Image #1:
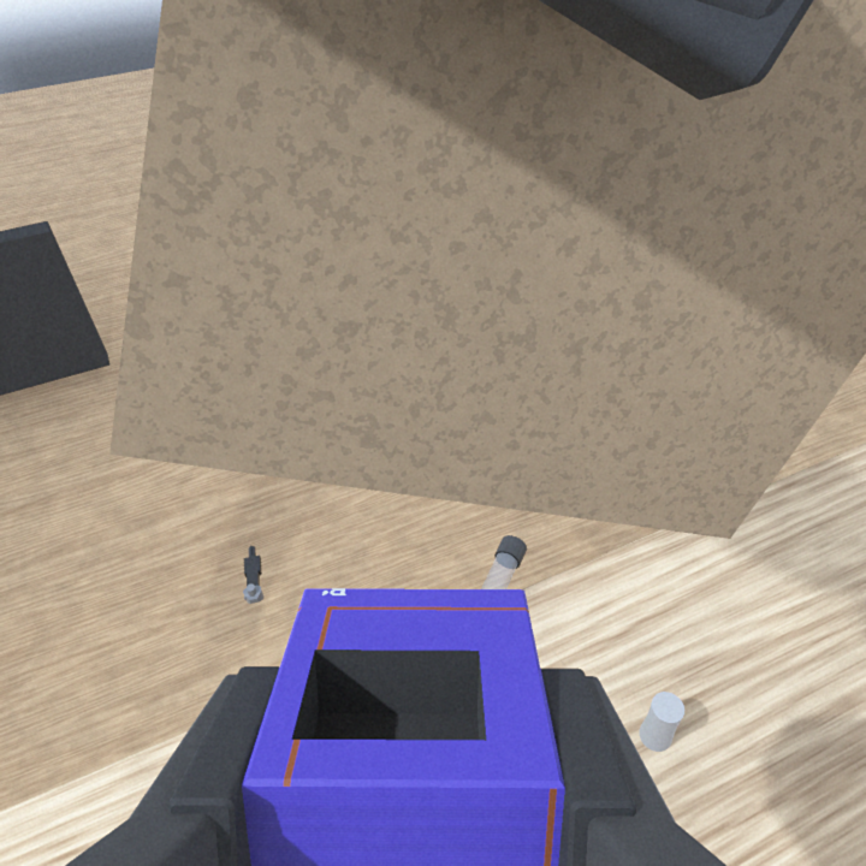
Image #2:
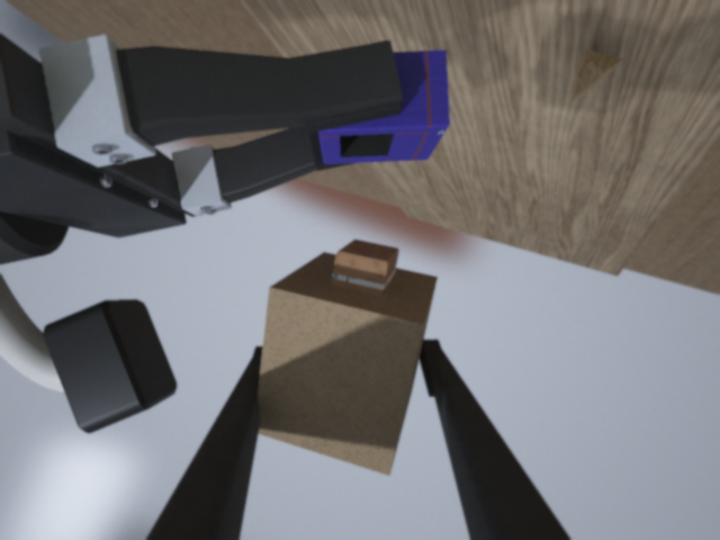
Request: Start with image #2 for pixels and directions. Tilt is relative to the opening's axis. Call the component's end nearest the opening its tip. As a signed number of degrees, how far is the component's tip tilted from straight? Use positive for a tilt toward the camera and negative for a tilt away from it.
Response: +18°
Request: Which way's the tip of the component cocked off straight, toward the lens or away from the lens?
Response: Toward
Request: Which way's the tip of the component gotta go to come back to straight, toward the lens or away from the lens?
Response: Away
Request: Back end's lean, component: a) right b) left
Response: b
